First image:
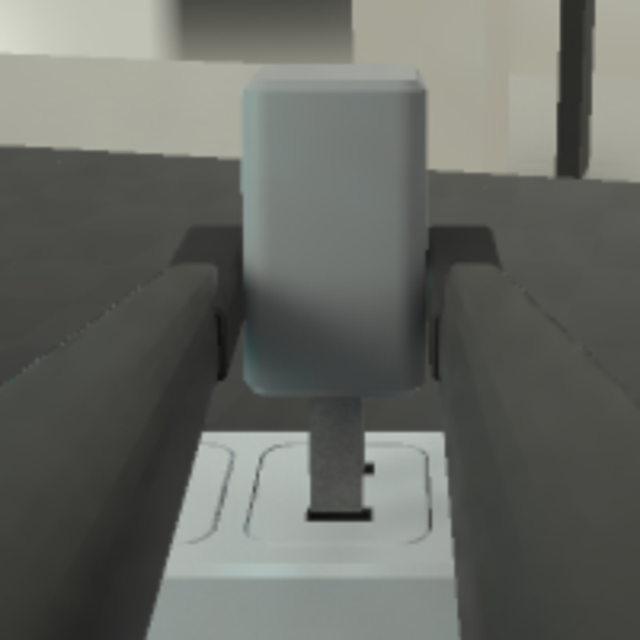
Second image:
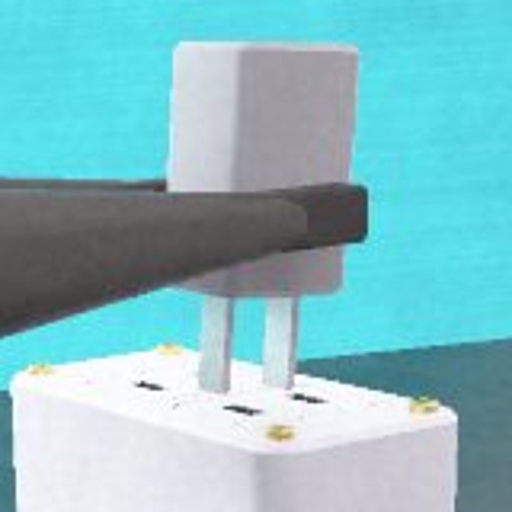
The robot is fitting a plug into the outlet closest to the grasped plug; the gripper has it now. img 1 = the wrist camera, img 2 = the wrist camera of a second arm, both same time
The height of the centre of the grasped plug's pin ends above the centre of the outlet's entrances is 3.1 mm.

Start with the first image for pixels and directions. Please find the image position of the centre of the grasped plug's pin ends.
(338, 488)

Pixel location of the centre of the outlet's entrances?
(341, 490)

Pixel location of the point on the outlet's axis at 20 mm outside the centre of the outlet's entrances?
(340, 344)

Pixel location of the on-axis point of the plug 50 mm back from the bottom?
(336, 88)

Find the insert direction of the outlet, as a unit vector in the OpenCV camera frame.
[0.00, 0.97, 0.25]

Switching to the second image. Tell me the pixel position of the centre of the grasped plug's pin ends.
(245, 389)

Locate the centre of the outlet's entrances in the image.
(275, 404)

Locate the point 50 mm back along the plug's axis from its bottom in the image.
(266, 56)

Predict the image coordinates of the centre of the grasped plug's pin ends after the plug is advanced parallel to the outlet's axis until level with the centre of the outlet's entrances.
(246, 409)

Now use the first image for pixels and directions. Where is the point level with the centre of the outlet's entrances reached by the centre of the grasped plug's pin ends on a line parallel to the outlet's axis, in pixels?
(338, 511)

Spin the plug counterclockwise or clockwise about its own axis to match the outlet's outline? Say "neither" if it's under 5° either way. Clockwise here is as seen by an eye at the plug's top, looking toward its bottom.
neither

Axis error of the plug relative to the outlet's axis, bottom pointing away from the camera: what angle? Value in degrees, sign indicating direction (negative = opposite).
-4

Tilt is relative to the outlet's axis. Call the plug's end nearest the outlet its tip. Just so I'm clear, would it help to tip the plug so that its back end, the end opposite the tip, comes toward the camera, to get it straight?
Yes

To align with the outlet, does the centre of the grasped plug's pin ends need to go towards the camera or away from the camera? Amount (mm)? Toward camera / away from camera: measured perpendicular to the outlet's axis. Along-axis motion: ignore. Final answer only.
Away, 5.7 mm

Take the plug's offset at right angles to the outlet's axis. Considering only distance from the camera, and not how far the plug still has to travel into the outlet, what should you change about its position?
Move it farther from the camera

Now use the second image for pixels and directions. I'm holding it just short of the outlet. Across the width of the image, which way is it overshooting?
To the left.

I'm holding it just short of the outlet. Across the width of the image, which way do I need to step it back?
To the right.

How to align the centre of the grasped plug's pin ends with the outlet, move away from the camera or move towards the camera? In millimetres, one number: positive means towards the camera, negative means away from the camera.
-3.3
